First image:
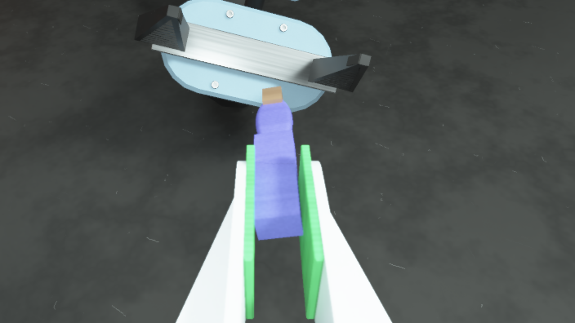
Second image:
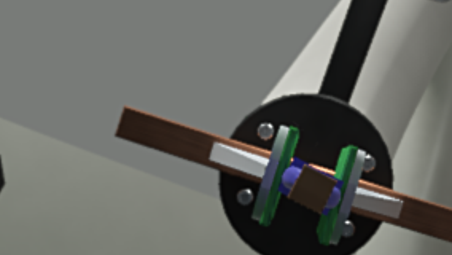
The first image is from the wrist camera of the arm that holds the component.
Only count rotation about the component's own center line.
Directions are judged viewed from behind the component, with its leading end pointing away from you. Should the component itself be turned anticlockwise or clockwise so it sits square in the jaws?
clockwise
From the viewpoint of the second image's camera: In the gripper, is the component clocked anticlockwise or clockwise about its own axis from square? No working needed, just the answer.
clockwise
